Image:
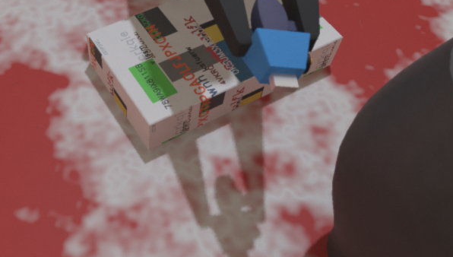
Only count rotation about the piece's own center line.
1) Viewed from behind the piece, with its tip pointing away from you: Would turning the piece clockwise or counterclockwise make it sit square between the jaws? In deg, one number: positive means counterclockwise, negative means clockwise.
-11.4
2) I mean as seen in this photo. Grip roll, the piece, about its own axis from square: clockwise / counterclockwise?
Clockwise
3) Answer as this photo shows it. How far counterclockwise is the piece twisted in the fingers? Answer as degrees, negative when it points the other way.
-11.4
